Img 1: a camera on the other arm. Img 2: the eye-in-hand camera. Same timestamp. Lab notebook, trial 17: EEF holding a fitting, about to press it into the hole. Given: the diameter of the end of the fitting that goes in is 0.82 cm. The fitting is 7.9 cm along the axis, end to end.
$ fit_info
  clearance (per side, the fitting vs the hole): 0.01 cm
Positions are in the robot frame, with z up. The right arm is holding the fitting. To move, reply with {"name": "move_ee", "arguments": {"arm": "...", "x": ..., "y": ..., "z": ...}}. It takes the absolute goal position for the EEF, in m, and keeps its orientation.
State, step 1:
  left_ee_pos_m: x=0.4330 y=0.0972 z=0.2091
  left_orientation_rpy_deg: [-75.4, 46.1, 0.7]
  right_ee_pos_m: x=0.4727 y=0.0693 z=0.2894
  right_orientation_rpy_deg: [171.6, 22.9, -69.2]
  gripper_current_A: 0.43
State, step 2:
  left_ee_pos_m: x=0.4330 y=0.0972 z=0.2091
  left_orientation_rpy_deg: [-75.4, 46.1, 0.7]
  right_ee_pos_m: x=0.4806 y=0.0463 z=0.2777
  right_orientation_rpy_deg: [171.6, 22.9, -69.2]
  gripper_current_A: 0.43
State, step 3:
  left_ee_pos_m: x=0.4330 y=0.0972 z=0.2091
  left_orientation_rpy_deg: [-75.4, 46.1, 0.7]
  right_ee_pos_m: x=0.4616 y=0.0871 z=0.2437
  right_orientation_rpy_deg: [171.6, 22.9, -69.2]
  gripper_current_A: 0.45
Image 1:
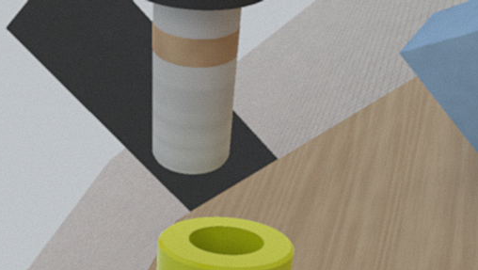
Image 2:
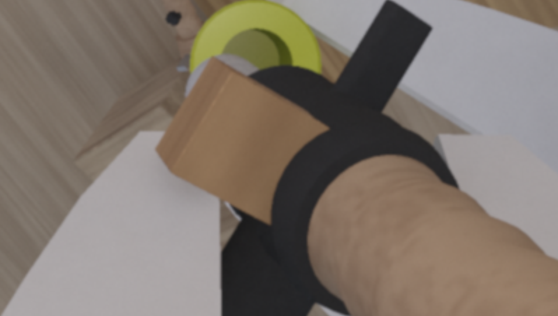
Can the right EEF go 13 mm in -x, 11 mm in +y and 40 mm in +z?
{"name": "move_ee", "arguments": {"arm": "right", "x": 0.4486, "y": 0.0981, "z": 0.2837}}
